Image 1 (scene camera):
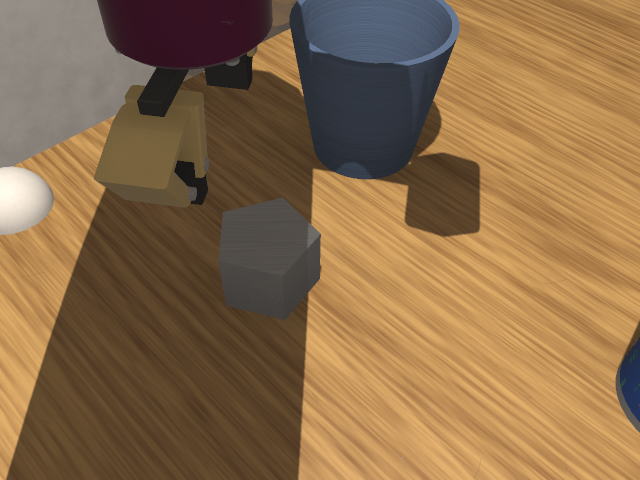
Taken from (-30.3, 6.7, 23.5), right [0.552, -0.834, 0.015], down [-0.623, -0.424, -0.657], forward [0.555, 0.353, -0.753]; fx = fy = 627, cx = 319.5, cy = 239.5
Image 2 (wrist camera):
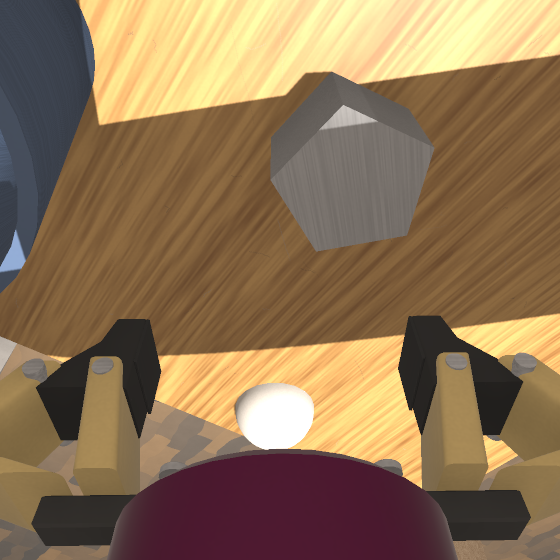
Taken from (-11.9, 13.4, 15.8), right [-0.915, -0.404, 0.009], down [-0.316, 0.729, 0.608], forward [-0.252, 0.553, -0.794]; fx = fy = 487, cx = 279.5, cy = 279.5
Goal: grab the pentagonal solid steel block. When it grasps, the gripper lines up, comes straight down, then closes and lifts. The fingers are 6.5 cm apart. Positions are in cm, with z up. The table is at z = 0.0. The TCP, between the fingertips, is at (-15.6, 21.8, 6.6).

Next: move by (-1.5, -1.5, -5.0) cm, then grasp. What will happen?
It's held firmly, and lifts cleanly.

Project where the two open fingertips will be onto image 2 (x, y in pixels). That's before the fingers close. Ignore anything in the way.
(241, 224) and (434, 222)
